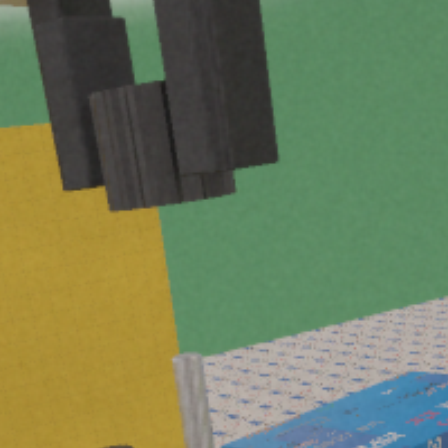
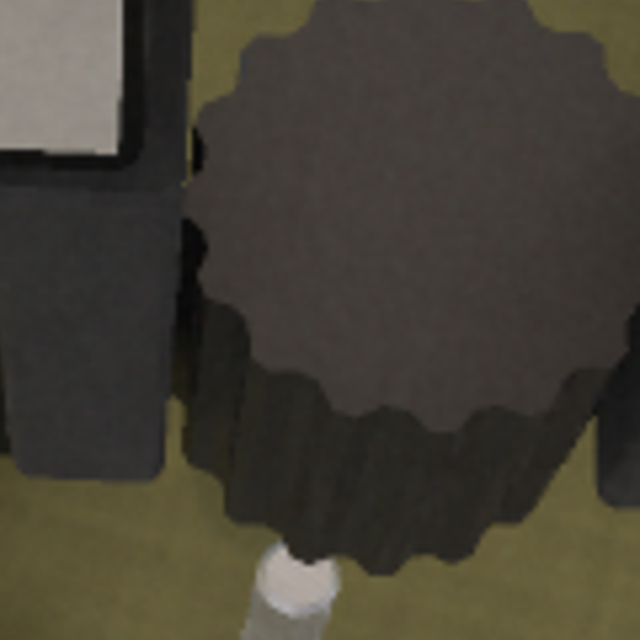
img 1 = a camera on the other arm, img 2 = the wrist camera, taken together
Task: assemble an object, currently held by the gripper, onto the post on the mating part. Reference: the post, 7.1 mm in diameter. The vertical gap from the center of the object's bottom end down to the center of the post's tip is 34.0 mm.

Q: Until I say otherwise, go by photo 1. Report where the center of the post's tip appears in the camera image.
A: (186, 355)
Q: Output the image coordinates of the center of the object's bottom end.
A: (173, 201)
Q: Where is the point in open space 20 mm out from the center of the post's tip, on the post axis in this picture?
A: (173, 267)
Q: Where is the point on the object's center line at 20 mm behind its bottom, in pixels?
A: (157, 104)
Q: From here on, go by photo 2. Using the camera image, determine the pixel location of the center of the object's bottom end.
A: (373, 381)
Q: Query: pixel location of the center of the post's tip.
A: (299, 574)
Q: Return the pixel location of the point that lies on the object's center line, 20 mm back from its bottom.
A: (420, 229)
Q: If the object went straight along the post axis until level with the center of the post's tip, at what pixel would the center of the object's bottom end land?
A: (318, 561)
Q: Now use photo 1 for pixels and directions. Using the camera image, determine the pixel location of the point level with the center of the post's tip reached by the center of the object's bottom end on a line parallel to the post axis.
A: (194, 354)
